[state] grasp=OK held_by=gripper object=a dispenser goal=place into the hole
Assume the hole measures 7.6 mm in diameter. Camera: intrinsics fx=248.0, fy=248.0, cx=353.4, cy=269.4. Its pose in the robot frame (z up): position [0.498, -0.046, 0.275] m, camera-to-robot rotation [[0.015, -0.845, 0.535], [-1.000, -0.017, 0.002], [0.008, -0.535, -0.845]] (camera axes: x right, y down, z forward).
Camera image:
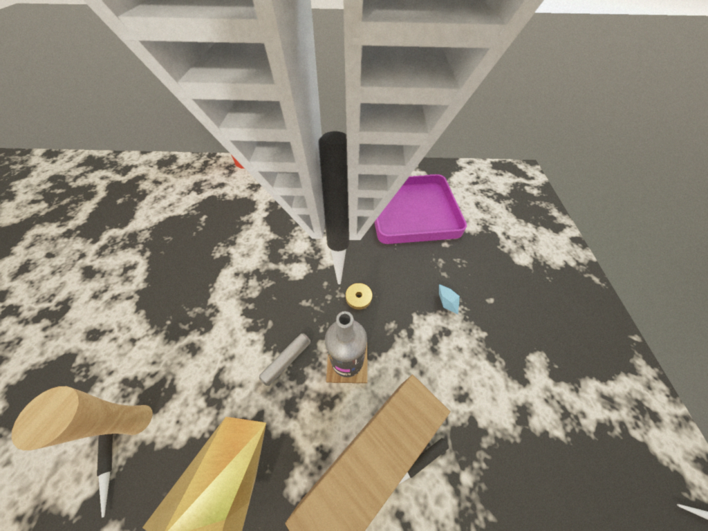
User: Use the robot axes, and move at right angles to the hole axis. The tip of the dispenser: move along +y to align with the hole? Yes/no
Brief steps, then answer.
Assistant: Move right ≈ 1.5 mm, along [0.11, -0.99, 0.00]
Move to the far side ≈ -2.8 mm, along [0.99, 0.11, 0.00]
y: 1.5 × -0.99 + -2.8 × 0.11 = -1.8 mm
Answer: No
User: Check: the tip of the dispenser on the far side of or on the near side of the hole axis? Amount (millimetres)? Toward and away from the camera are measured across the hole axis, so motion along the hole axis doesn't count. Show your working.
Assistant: Lower end at (339, 283), hole at (344, 319)
Gap along the axis ≈ 42.6 mm
Pushed straight in, it lands at (342, 315)
Its miss has a component of 4.2 px to the far side
Scale that way ≈ 1.46 px/mm
Offset = 4.2 / 1.46 = 2.9 mm
Answer: 2.9 mm to the far side
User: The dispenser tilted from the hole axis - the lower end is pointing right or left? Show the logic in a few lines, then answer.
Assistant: Lower end at (339, 283)
50 mm back along its center line: (337, 203)
If it were straight, that would be at (332, 209)
The difference has a component of 4.5 px right
At about 2.98 px/mm, that's 4.5 / 2.98 = 1.5 mm
Its top leans asin(1.5 / 50) = 2° that way, so its lower end points left
Answer: Left
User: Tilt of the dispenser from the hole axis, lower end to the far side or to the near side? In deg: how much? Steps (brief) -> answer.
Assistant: If it were straight, the dispenser would be seen about 29° from end-on
It's seen about 32° from end-on
Its top leans 32 - 29 = 3° to the far side, so its lower end points to the near side
Answer: 3° to the near side
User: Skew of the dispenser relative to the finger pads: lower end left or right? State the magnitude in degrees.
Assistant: 1° left
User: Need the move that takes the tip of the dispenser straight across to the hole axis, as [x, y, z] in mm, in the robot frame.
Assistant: [-2.7, -1.8, 0.0]
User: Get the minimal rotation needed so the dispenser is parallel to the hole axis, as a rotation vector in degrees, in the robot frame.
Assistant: [-1, -3, 0]
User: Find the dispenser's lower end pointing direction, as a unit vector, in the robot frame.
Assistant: [-0.06, 0.02, -1.00]
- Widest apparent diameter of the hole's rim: 12 px
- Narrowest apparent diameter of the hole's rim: 11 px
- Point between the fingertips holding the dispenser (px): (337, 221)
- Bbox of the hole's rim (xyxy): [338, 313, 350, 324]
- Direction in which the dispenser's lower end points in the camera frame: [-0.03, 0.58, 0.81]
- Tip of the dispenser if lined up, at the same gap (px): (342, 287)
